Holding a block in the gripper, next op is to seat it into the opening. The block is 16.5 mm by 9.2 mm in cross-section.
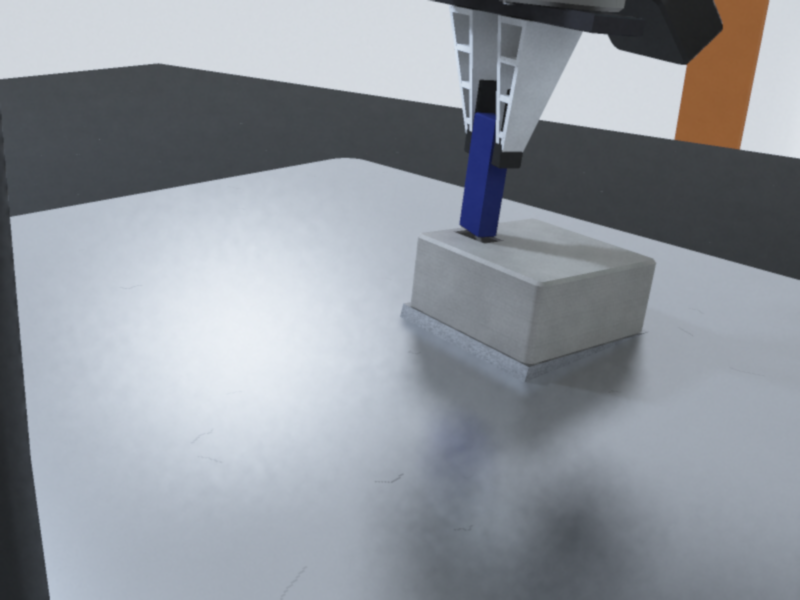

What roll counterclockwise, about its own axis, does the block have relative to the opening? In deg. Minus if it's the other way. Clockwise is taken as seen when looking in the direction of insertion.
-14

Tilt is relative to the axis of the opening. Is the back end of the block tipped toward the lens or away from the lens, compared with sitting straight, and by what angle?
Toward the lens, 2°

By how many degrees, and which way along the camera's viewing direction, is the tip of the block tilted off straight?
2° away from the camera

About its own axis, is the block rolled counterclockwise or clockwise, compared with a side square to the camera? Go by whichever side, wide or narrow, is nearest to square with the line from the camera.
Counterclockwise

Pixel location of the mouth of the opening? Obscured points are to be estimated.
(478, 236)

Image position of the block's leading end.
(477, 231)

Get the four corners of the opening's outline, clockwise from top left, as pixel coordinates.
(455, 231), (472, 229), (501, 240), (484, 242)

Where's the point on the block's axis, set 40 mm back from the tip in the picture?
(491, 139)

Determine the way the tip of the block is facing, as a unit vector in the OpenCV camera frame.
[-0.11, 0.92, 0.38]

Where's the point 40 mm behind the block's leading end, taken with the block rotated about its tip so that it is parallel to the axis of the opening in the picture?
(489, 139)

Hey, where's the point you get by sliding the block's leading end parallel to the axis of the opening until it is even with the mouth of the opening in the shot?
(476, 235)
